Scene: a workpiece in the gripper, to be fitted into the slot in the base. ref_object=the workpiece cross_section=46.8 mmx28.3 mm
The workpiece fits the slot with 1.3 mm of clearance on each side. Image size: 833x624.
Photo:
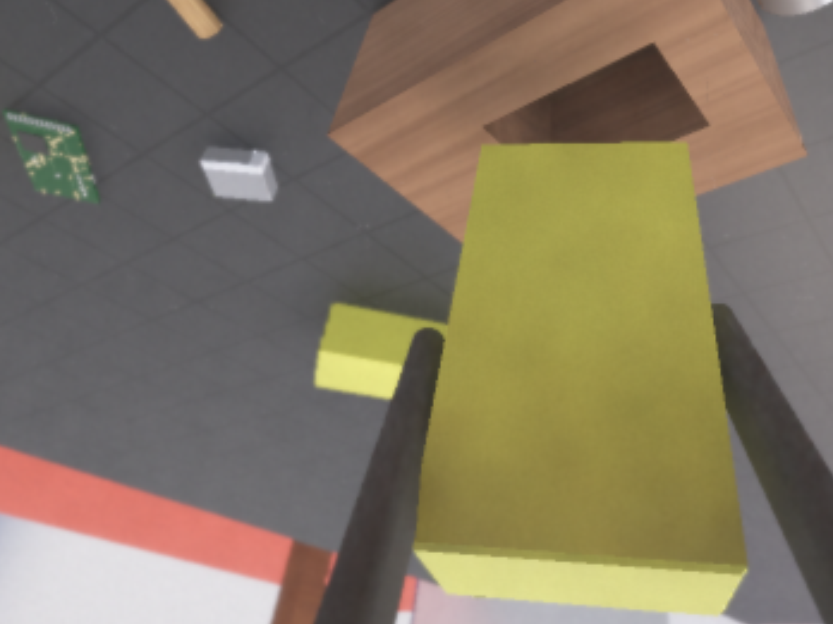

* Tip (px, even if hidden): [584, 182]
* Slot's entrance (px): [594, 126]
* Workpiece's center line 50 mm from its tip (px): [580, 375]
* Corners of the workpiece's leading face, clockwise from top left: [486, 144], [682, 142], [674, 217], [500, 217]
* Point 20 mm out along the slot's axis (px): [596, 185]
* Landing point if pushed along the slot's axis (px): [583, 137]
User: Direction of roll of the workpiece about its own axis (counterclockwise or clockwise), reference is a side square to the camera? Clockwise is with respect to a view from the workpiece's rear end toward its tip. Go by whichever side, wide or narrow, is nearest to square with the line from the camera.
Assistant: Counterclockwise
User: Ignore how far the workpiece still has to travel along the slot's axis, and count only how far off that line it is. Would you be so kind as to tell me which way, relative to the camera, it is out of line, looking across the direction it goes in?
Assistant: Away from the camera
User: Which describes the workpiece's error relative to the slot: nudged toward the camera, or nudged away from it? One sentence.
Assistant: It's nudged away from the camera.
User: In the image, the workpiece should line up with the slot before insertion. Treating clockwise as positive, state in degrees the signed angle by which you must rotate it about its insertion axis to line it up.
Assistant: -30°
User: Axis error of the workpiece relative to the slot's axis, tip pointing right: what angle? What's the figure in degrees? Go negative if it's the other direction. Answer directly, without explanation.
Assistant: 1
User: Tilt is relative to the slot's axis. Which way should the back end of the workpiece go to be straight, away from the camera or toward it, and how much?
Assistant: Away from the camera, 2 degrees.
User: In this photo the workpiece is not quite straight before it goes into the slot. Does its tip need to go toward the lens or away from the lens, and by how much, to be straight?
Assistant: Toward the lens, 2°
